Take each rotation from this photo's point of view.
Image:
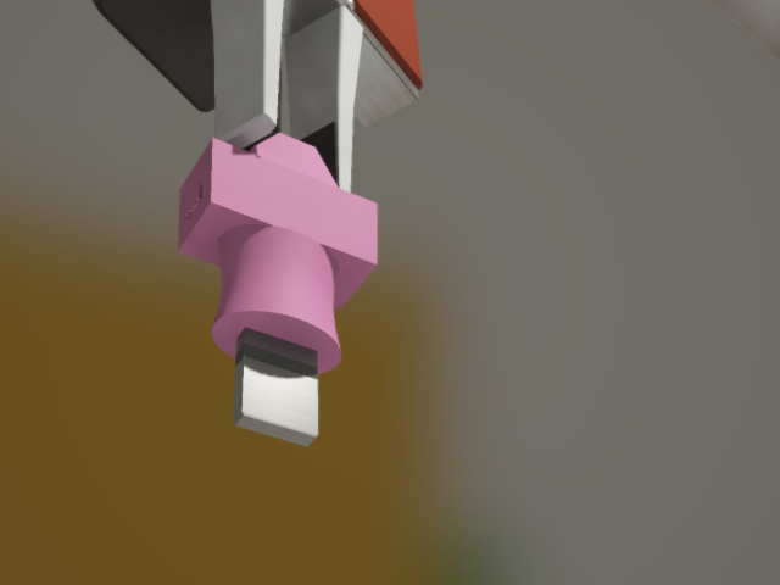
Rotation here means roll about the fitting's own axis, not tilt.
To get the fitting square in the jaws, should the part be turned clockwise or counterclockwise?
Clockwise
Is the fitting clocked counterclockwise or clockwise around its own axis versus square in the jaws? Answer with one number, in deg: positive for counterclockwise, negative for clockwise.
26
